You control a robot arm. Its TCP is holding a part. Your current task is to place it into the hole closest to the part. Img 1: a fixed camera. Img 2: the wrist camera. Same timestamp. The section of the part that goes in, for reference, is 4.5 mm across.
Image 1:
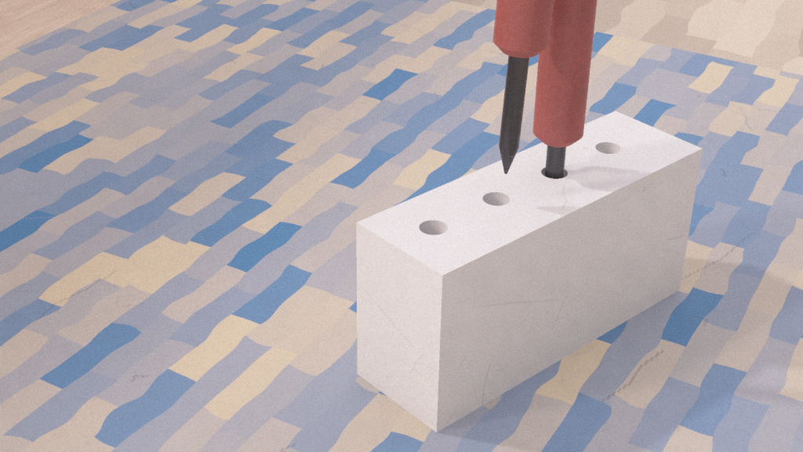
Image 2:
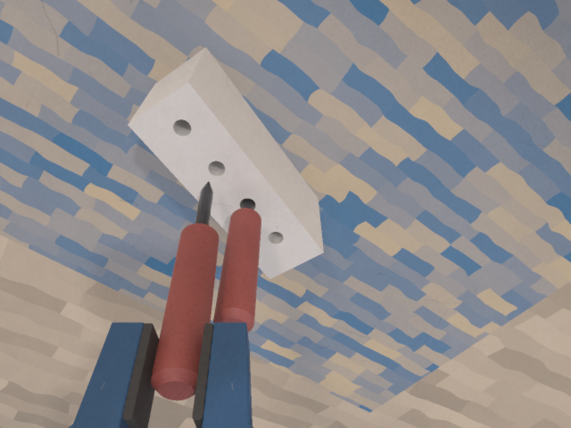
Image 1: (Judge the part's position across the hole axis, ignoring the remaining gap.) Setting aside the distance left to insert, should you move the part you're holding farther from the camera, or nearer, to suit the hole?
Farther
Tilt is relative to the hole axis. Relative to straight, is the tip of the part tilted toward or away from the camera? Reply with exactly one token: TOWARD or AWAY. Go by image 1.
TOWARD
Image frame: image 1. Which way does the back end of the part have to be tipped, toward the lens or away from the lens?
Toward the lens
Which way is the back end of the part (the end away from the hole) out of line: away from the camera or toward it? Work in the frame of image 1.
Away from the camera
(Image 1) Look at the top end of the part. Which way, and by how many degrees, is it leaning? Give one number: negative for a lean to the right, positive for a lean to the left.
-2.4°
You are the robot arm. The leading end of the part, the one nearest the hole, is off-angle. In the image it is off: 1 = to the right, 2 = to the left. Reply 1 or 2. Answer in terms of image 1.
2
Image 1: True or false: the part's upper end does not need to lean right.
true
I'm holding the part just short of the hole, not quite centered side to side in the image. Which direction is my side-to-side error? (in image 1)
Rightward.
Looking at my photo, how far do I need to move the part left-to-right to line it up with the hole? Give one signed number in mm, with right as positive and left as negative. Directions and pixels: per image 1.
-2 mm
